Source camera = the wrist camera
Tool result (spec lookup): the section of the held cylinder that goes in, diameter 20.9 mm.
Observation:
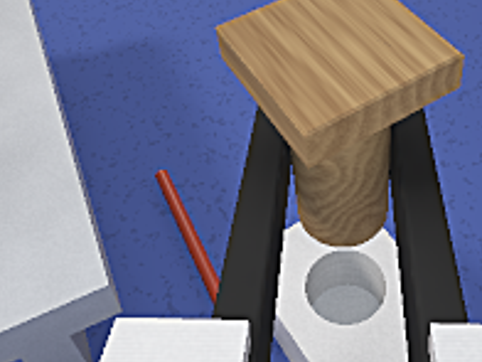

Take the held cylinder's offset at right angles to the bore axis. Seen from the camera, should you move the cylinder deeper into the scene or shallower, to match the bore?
Shallower
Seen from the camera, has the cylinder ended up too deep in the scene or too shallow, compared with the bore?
Too deep
